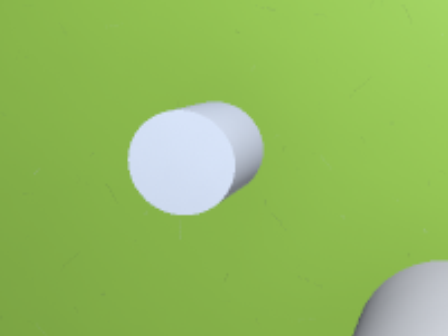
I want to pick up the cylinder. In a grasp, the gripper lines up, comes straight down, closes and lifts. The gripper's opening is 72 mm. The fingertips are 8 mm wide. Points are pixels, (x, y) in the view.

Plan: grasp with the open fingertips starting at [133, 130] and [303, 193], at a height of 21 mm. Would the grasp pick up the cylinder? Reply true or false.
true
